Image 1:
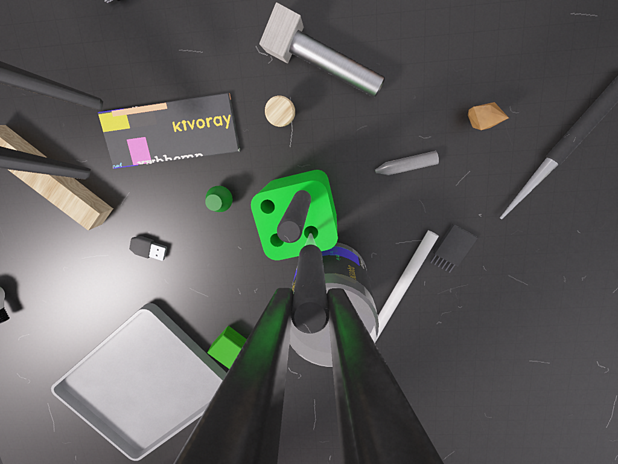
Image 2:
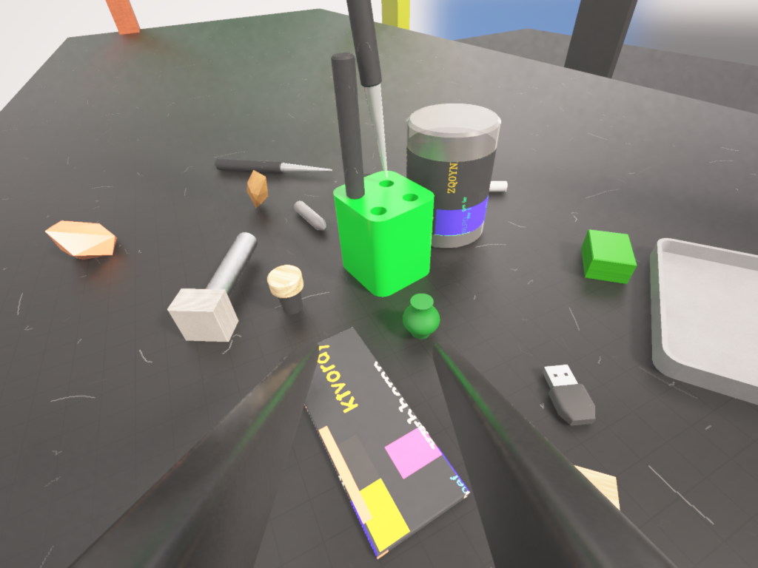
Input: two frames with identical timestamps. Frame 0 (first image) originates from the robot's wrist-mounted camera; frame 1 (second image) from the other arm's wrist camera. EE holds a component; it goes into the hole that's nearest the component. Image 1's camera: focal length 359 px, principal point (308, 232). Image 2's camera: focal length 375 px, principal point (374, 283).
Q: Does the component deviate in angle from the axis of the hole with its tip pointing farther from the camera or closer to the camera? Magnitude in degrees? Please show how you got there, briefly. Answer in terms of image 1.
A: Tip at (310, 234)
50 mm back along its center line: (310, 253)
If it were straight, that would be at (305, 263)
The difference has a component of 10.2 px closer to the camera
At about 1.84 px/mm, that's 10.2 / 1.84 = 5.5 mm
Its tail end leans asin(5.5 / 50) = 6° that way, so its tip points farther from the camera
Answer: 6 deg farther
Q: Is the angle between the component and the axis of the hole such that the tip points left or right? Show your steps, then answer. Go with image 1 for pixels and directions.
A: Tip at (310, 234)
50 mm back along its center line: (310, 253)
If it were straight, that would be at (305, 263)
The difference has a component of 3.5 px right
At about 1.96 px/mm, that's 3.5 / 1.96 = 1.8 mm
Its tail end leans asin(1.8 / 50) = 2° that way, so its tip points left
Answer: left
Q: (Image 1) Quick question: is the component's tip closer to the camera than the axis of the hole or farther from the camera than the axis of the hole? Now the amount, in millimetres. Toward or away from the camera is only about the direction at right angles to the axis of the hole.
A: 0.0 mm
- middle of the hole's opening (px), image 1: (311, 232)
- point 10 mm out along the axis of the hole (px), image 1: (310, 237)
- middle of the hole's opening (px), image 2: (386, 183)
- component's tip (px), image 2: (386, 176)
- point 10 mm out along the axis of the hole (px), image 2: (386, 168)
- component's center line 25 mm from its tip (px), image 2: (380, 136)
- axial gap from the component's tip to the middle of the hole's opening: 4.5 mm
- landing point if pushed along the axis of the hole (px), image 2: (386, 183)
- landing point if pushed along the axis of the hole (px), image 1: (311, 232)
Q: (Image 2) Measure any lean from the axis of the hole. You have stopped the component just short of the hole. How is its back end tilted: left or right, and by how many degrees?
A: Left, 7°
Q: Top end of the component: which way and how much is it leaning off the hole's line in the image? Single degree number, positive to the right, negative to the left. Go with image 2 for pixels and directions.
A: -7°
